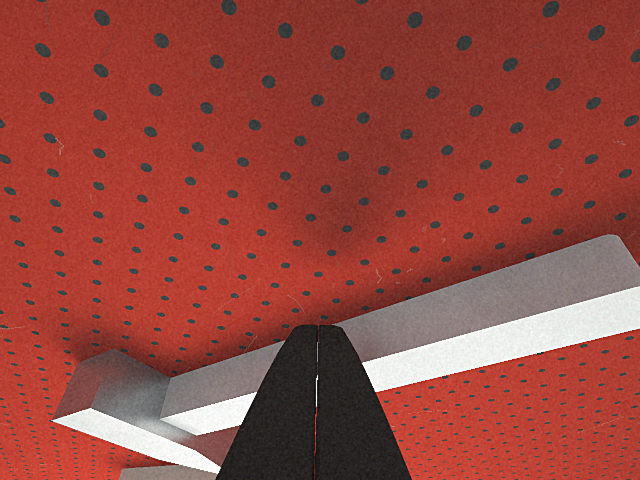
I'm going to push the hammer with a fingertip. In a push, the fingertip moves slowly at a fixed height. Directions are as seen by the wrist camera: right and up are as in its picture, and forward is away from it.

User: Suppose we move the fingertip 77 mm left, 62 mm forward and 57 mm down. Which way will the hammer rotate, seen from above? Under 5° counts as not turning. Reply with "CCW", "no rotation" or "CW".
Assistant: no rotation
